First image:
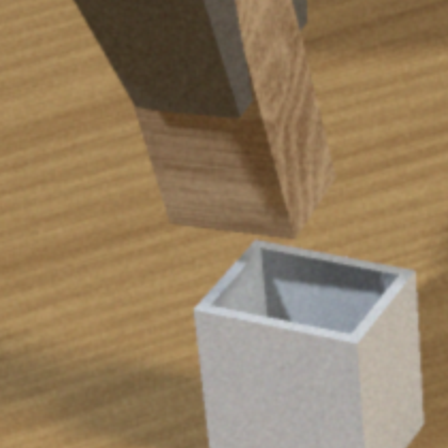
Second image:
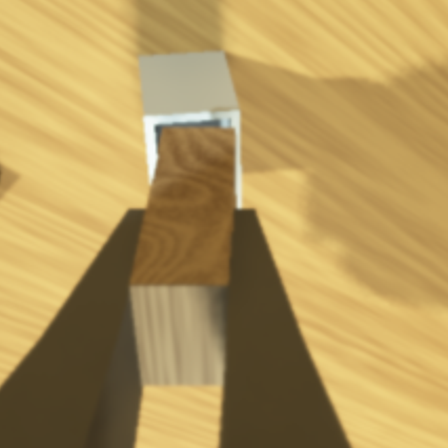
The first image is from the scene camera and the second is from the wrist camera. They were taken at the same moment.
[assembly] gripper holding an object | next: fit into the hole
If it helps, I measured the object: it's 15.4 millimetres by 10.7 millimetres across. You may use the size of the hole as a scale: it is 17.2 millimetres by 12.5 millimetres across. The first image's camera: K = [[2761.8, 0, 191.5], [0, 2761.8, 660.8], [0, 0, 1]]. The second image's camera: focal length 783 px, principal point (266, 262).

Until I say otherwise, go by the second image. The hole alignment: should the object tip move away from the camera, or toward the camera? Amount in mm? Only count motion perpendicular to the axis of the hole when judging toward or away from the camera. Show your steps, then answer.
The second image: tip at (201, 172), hole at (195, 166)
The first image: tip at (253, 200), hole at (304, 290)
Let g be the gap along the axis, d the offset away from the second image's camera, and s the offset to the right in the second image
s ≈ 0.8 mm
In the second image it looks 1.2 mm out along the axis: 0.57 g + 0.82 d = 1.2
In the first image it looks 10.1 mm out along the axis: 0.84 g - 0.21 d + 0.5 s = 10.1
Solving: g = 10.1 mm, d = -5.6 mm
=> Away, 5.6 mm
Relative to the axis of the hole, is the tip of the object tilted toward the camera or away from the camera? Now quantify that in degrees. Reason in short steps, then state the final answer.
Tip at (201, 172)
30 mm back along its center line: (187, 299)
If it were straight, that would be at (226, 311)
The difference has a component of 16.2 px toward the camera
At about 5.83 px/mm, that's 16.2 / 5.83 = 2.8 mm
Its back end leans asin(2.8 / 30) = 5° that way, so its tip points away from the camera
=> Away, 5°
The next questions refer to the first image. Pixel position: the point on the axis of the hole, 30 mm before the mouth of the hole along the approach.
(284, 43)
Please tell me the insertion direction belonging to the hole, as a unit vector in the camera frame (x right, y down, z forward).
[0.10, 0.76, 0.64]
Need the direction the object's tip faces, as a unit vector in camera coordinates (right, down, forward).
[0.24, 0.67, 0.70]
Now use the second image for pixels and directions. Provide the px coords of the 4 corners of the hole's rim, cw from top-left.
(153, 123), (231, 118), (233, 204), (161, 210)
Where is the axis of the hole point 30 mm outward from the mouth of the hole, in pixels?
(216, 288)
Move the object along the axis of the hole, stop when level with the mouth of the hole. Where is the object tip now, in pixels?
(195, 137)
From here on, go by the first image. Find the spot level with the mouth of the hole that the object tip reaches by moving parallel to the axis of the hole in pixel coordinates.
(260, 280)
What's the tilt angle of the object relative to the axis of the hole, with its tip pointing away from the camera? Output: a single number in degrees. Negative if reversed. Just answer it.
+6
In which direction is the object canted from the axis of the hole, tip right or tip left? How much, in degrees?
Right, 8°
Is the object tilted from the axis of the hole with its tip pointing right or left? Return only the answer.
Right
